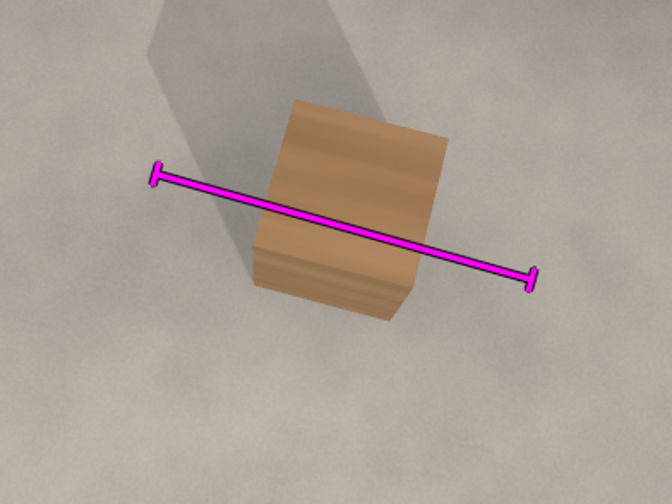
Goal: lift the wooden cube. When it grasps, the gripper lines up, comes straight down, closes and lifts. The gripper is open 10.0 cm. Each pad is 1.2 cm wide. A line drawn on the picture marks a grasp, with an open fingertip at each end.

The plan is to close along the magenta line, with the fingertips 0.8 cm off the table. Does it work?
Yes
